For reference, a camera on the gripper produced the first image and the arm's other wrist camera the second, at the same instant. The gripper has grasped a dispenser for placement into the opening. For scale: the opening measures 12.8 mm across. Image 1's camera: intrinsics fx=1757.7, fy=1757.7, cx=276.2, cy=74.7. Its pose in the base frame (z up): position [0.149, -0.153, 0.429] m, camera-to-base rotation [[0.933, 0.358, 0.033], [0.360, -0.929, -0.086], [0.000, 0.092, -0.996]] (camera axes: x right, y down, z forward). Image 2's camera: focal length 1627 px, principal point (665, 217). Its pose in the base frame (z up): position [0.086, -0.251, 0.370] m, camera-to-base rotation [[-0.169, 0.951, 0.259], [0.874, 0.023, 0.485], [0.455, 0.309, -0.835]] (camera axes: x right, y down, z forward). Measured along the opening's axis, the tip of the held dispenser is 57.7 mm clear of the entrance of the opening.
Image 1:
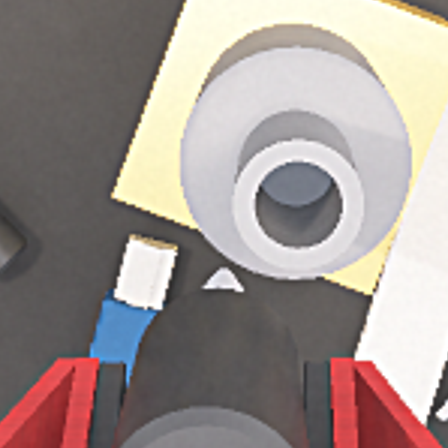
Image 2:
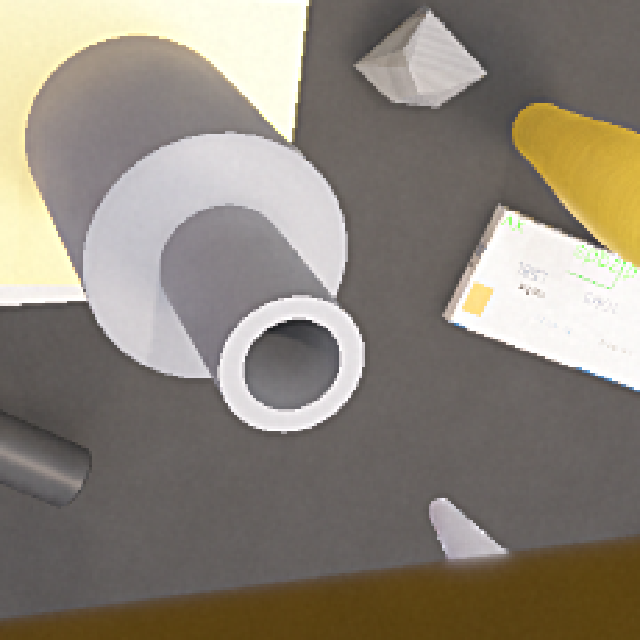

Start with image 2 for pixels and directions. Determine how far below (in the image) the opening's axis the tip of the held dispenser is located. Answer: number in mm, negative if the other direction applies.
-9.1
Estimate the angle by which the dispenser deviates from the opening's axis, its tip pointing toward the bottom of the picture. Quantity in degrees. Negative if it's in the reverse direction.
-1
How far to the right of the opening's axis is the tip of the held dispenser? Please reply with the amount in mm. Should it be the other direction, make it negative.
-0.2
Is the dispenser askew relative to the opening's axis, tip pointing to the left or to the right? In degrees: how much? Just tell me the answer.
0°
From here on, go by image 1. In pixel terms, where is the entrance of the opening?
(298, 205)
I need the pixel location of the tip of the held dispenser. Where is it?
(224, 278)
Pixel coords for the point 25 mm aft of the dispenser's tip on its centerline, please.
(219, 332)
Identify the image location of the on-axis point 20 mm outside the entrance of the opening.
(300, 230)
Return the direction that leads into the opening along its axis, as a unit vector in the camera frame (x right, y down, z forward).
[0.00, -0.09, 1.00]
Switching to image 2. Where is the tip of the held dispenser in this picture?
(439, 508)
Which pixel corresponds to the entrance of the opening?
(292, 364)
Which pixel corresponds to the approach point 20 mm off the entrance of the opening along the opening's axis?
(337, 429)
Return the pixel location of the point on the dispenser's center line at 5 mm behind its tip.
(457, 533)
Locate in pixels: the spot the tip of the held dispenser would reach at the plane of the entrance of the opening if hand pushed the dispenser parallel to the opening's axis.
(285, 300)
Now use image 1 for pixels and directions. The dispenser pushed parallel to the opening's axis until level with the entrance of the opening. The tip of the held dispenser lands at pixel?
(236, 195)
